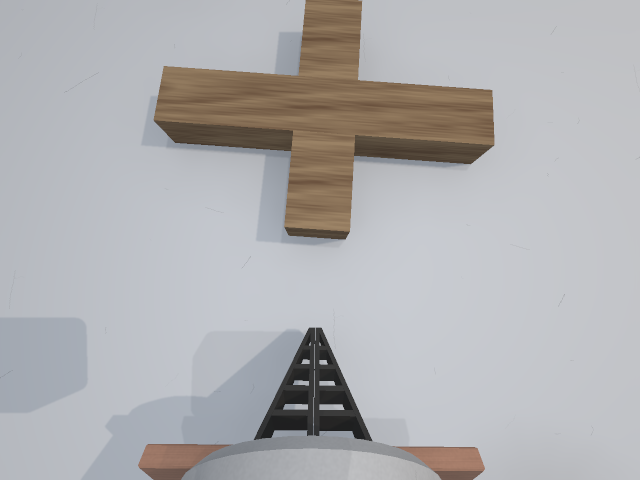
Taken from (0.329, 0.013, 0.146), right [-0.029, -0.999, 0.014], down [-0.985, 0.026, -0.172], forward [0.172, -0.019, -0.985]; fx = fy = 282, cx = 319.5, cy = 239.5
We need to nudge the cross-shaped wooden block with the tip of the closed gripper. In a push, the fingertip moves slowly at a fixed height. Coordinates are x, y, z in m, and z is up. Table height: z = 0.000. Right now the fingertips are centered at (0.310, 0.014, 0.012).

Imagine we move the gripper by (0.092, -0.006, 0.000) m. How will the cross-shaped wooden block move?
It slides along with almost no turn.

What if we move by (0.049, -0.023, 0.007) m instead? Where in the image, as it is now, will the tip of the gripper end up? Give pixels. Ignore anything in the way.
(361, 221)

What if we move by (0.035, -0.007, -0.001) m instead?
(328, 255)
